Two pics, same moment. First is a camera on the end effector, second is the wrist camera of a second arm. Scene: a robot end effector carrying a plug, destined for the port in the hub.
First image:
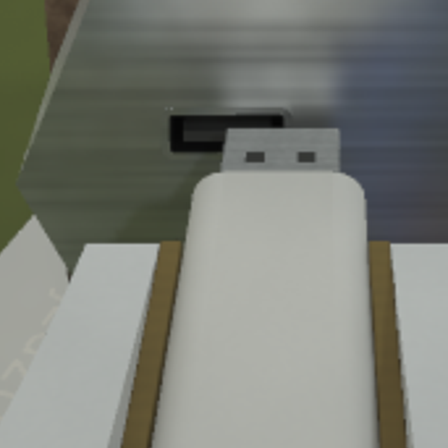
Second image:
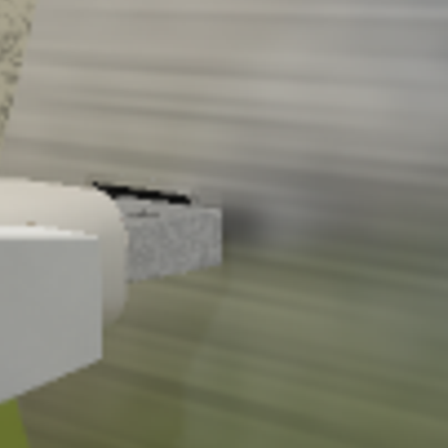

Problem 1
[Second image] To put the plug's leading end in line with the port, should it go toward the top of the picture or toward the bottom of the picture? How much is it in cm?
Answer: up, 0.17 cm
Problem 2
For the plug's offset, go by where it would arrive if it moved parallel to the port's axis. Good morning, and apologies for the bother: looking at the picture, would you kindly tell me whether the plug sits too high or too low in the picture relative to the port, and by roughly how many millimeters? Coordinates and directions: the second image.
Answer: Too low, by 1.7 mm
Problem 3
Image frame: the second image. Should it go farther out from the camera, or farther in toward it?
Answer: Farther out from the camera, 5.8 mm.
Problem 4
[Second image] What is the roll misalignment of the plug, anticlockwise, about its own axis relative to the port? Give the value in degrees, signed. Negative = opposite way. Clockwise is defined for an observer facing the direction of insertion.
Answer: 1
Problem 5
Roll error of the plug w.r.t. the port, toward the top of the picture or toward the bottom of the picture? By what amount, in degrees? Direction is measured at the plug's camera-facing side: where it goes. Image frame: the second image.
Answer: up, 1°
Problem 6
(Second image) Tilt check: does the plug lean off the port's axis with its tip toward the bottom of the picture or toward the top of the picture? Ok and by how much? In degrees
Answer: down, 1°
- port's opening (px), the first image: (226, 133)
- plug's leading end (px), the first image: (282, 144)
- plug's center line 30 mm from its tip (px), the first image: (272, 343)
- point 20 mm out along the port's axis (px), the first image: (220, 253)
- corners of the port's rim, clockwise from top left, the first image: (168, 114), (283, 114), (283, 152), (170, 152)
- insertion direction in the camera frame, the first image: [-0.04, -0.41, 0.91]
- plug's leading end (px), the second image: (173, 229)
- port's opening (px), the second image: (139, 216)
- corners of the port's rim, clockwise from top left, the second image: (90, 181), (190, 195), (191, 253), (91, 235)
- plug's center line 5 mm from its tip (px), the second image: (128, 237)
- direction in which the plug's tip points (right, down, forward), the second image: [0.71, -0.09, 0.70]
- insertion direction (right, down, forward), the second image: [0.68, -0.10, 0.73]
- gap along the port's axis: 0.19 cm
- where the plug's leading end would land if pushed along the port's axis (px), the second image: (189, 226)
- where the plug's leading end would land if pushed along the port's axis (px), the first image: (282, 134)
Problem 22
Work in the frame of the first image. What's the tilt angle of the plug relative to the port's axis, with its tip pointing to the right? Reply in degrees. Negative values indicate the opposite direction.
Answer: 3
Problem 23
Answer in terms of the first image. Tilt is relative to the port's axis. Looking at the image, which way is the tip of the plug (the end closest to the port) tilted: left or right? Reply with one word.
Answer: right
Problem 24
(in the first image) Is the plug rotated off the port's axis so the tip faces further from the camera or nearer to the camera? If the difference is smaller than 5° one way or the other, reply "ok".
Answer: ok
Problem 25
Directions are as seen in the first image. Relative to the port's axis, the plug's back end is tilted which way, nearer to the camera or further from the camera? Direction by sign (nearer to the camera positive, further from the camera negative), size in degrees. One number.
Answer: 1
